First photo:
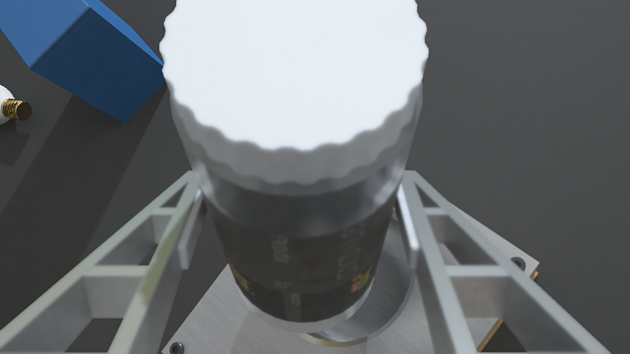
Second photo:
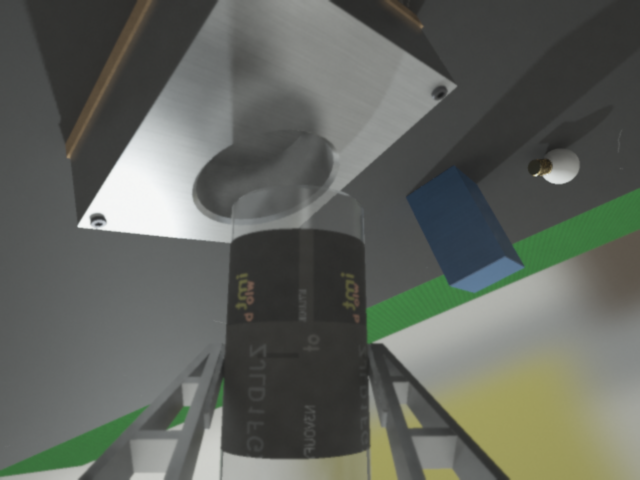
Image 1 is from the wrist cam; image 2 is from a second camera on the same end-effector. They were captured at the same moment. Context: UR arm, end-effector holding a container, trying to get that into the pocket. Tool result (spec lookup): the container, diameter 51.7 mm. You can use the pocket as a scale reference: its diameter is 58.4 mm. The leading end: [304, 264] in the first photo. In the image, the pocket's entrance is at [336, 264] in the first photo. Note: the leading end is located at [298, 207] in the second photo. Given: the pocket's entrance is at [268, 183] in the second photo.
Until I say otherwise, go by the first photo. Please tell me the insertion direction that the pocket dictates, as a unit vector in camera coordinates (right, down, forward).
[0.30, 0.27, 0.91]
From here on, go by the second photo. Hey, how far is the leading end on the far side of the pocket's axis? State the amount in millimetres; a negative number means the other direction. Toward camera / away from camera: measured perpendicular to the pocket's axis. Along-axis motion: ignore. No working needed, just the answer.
0
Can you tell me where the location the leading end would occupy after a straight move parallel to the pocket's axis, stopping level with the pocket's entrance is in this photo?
[286, 176]
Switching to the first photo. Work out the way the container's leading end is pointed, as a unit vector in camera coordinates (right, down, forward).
[0.00, 0.48, 0.88]
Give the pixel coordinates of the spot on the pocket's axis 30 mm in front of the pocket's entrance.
[313, 253]
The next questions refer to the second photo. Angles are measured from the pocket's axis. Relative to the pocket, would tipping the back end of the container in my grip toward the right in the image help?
Yes
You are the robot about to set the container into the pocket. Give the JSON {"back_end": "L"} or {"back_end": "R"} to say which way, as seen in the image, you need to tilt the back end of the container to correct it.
{"back_end": "R"}
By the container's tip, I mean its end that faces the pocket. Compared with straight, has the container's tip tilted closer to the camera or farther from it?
Closer to the camera.
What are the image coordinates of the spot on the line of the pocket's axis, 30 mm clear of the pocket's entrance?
[289, 245]
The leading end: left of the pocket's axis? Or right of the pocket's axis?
Right
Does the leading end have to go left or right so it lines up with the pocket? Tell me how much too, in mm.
Left, 8 mm
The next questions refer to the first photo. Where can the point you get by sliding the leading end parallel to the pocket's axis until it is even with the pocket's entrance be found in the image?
[317, 269]
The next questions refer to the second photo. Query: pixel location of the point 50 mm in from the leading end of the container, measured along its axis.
[297, 335]
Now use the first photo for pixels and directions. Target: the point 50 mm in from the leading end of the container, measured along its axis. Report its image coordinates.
[302, 205]
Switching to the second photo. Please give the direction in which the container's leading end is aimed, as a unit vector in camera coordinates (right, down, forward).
[0.00, -0.96, 0.26]
